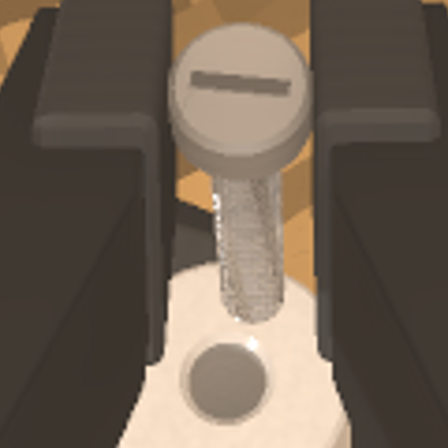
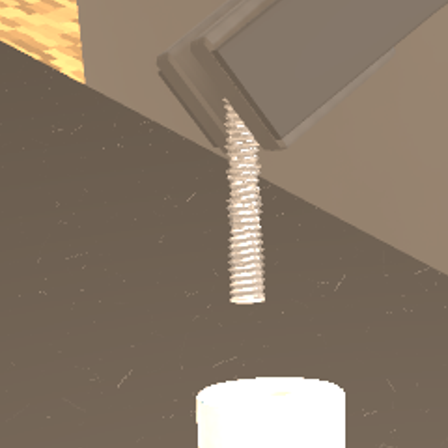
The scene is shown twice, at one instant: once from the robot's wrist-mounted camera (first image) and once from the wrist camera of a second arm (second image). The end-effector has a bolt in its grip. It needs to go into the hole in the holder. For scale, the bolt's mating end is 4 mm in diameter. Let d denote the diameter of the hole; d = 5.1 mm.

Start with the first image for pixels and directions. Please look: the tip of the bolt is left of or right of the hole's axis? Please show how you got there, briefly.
Tip at (253, 294), hole at (227, 377)
Gap along the axis ≈ 9.8 mm
Pushed straight in, it lands at (257, 352)
Its miss has a component of 32.4 px right
Scale that way ≈ 15.35 px/mm
Offset = 32.4 / 15.35 = 2.1 mm
=> Right

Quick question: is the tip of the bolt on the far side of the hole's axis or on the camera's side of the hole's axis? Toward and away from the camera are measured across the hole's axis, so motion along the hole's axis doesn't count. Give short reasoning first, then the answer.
The first image: tip at (253, 294), hole at (227, 377)
The second image: tip at (247, 301), hole at (270, 390)
Let g be the gap along the axis, d the offset away from the first image's camera, and s the offset to the right in the first image
s ≈ 2.1 mm
In the first image it looks 4.7 mm out along the axis: 0.34 g + 0.94 d - 0.02 s = 4.7
In the second image it looks 9.9 mm out along the axis: 0.98 g - 0.08 d + 0.18 s = 9.9
Solving: g = 9.8 mm, d = 1.5 mm
=> Far side
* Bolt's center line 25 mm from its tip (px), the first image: (241, 113)
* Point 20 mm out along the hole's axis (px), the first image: (214, 254)
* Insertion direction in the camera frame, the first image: [0.00, 0.60, 0.80]
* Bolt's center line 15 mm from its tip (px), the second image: (243, 163)
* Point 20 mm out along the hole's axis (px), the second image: (265, 208)
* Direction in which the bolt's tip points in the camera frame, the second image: [0.02, 0.99, 0.14]
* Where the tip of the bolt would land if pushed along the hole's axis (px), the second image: (250, 389)
